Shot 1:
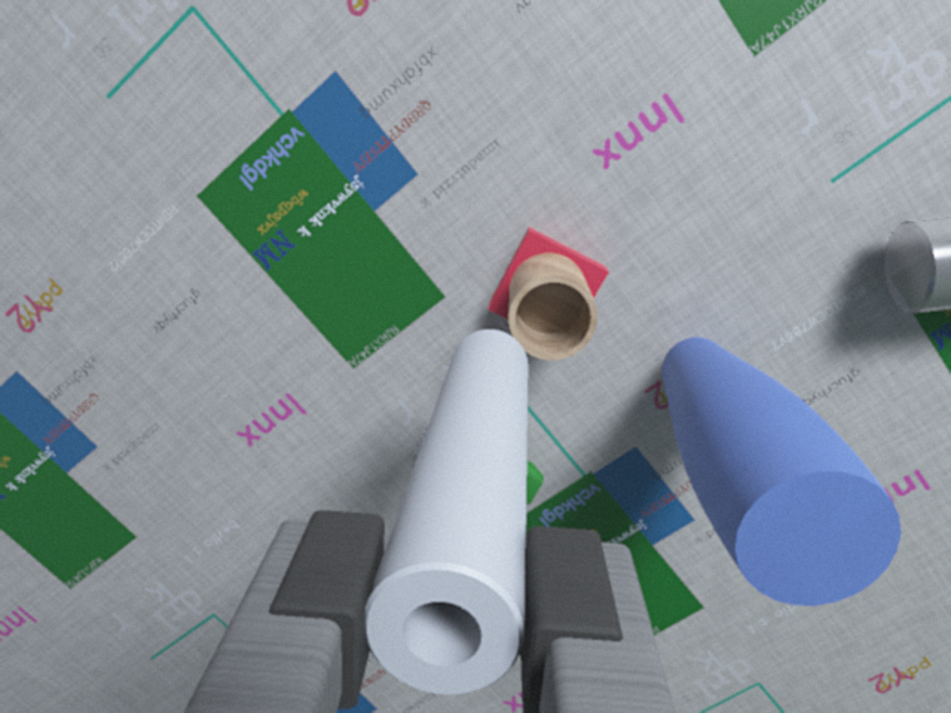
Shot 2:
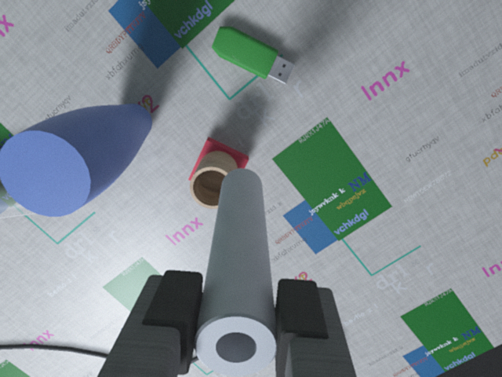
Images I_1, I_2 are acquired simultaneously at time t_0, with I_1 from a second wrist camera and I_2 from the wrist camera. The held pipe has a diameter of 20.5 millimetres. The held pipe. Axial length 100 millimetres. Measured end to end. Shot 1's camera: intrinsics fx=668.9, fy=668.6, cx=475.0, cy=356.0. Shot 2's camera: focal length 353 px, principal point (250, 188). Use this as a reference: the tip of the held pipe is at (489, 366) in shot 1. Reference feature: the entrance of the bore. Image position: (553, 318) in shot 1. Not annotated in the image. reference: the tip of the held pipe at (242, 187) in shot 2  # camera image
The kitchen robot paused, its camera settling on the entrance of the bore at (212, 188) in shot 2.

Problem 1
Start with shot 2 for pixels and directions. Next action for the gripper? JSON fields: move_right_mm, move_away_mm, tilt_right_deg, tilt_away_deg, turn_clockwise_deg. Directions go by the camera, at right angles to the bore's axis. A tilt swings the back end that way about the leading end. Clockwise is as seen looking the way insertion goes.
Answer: {"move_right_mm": -15.3, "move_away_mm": 11.7, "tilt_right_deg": -2, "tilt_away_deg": -1, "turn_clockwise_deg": 0}
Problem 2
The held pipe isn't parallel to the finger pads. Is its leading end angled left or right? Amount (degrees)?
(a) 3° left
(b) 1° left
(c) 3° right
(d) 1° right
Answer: a
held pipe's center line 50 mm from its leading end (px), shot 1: (474, 451)
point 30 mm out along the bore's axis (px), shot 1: (559, 354)
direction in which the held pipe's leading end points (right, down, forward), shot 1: [0.08, -0.32, 0.94]
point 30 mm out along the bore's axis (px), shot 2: (204, 211)
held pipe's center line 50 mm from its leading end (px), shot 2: (240, 239)
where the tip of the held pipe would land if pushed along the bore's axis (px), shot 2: (243, 175)
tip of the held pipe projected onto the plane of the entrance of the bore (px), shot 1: (491, 344)
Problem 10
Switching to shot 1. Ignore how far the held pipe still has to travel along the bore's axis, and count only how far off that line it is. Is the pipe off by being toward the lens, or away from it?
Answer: Away from the lens, 6.9 mm.
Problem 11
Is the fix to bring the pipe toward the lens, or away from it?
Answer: Toward the lens, 6.9 mm.
